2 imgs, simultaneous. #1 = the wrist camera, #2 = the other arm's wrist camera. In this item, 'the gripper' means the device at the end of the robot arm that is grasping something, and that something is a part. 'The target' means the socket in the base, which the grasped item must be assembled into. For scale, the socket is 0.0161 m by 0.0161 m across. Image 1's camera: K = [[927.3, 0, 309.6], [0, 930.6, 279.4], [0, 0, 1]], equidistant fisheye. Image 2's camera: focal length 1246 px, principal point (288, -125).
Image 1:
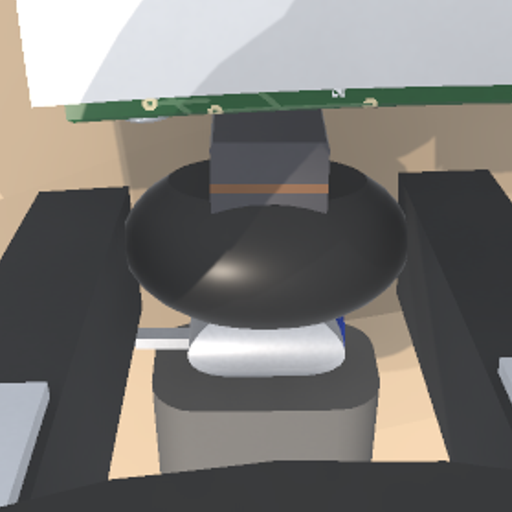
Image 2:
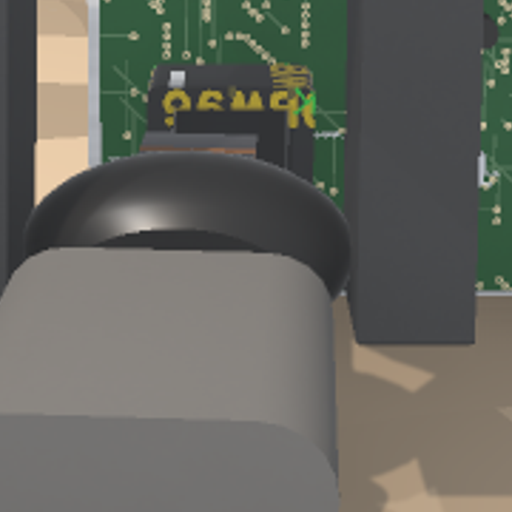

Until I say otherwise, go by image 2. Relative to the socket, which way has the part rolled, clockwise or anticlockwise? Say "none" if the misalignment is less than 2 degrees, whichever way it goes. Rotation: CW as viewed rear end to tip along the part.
none

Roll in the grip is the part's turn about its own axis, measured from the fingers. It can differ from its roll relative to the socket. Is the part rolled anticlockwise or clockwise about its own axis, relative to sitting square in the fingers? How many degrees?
0 degrees

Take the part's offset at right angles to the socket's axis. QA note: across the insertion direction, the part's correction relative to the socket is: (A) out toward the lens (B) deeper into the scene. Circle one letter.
B

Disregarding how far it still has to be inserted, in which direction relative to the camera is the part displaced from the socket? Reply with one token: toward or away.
toward

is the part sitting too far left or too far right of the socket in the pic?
too far left

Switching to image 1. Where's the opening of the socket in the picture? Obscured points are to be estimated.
(295, 34)

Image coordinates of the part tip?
(268, 119)

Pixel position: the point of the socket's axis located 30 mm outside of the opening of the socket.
(300, 242)

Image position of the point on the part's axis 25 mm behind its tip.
(266, 286)

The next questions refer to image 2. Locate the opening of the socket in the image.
(230, 165)

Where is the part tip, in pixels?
(201, 183)

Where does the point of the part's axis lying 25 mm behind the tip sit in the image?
(181, 279)

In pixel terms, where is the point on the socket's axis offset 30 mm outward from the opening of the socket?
(227, 273)

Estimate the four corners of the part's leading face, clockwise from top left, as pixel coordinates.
(148, 132), (254, 135), (252, 233), (148, 230)

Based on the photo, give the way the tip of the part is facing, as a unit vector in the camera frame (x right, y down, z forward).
[0.02, -0.19, 0.98]

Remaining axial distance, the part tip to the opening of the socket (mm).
10.4 mm

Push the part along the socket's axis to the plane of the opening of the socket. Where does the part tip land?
(203, 151)

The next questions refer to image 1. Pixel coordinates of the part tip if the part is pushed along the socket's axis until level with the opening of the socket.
(265, 41)
